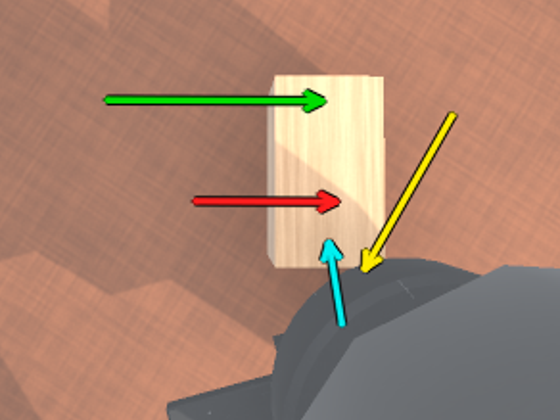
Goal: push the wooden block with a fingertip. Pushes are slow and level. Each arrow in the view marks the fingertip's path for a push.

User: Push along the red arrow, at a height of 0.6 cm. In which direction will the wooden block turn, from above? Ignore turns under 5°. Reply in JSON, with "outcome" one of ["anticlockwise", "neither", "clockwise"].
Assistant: {"outcome": "anticlockwise"}
